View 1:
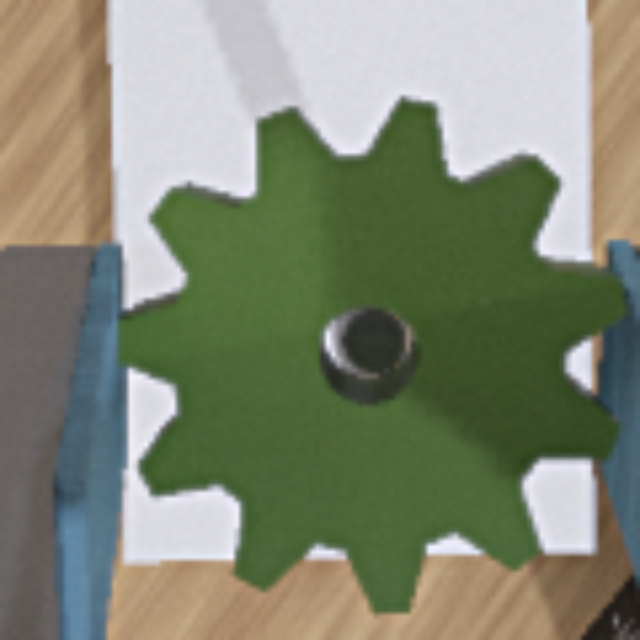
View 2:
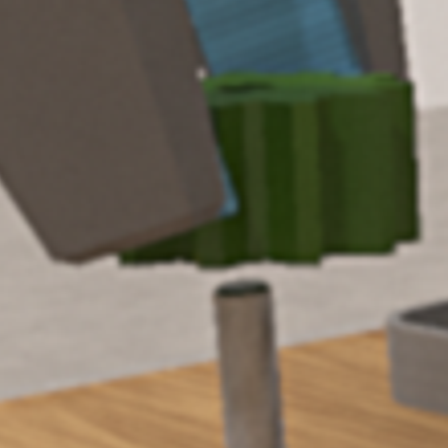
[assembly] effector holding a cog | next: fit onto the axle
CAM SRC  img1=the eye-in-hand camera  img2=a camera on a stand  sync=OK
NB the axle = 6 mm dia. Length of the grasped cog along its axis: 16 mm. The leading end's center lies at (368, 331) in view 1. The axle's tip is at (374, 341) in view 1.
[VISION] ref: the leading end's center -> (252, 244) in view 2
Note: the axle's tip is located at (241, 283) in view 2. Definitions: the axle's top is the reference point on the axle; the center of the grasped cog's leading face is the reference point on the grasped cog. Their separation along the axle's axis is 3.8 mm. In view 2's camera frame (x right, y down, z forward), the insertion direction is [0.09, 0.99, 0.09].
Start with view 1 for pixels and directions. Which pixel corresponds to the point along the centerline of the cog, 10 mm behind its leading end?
(368, 346)
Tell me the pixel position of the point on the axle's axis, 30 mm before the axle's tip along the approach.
(402, 406)
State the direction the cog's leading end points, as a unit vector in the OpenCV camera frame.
[0.05, -0.04, 1.00]
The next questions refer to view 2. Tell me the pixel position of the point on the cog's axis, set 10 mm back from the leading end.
(248, 143)
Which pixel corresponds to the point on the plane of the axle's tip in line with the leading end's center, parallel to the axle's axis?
(255, 282)
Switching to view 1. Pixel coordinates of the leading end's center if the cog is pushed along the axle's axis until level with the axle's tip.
(365, 325)
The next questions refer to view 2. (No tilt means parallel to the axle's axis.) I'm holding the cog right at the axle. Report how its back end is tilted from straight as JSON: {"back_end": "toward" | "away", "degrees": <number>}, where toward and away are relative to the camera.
{"back_end": "away", "degrees": 2}
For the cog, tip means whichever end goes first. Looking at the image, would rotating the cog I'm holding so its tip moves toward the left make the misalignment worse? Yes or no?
Yes
